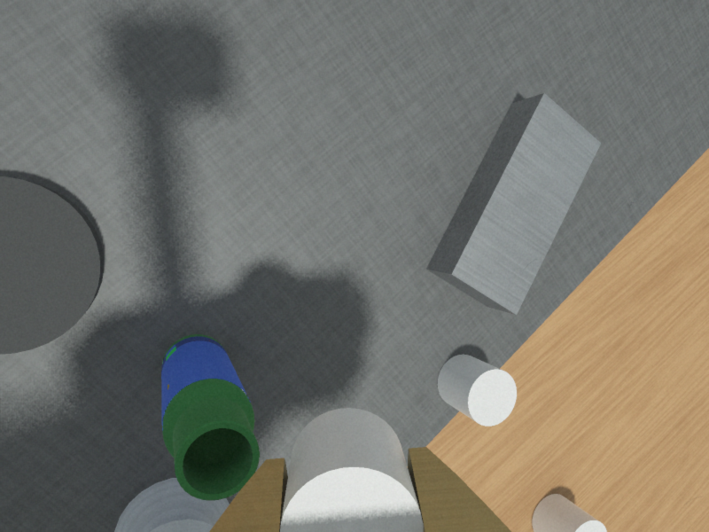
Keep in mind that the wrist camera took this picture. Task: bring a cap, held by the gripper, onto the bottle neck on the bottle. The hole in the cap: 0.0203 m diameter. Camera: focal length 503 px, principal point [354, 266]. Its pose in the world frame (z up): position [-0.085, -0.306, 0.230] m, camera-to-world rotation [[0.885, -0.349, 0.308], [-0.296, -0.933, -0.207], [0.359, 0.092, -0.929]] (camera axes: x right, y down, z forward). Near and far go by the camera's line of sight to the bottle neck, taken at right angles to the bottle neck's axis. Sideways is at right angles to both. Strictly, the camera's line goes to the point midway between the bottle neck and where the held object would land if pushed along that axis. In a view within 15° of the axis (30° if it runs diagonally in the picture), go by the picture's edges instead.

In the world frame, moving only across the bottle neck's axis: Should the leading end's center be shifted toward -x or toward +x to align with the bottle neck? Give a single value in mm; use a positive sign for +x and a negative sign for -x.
-24.5
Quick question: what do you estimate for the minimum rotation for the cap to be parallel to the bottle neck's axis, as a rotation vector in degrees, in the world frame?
[4, 18, 0]
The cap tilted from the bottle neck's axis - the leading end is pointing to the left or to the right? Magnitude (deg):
17° right
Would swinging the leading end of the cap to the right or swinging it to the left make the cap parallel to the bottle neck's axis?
Left
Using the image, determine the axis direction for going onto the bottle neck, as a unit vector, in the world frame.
[0.00, 0.00, -1.00]
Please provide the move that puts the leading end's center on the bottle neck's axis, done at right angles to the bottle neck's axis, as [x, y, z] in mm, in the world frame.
[-24.5, 5.1, 0.0]
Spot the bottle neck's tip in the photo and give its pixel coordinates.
[218, 461]
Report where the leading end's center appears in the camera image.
[347, 460]
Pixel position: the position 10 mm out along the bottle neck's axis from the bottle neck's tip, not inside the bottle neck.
[223, 483]
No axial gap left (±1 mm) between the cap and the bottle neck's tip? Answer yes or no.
No
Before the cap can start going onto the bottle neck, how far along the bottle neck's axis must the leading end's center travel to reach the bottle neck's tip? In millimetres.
15.6 mm
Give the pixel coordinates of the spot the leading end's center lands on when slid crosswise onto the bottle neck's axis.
[227, 497]
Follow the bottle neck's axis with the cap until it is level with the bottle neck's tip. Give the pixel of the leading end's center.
[324, 431]
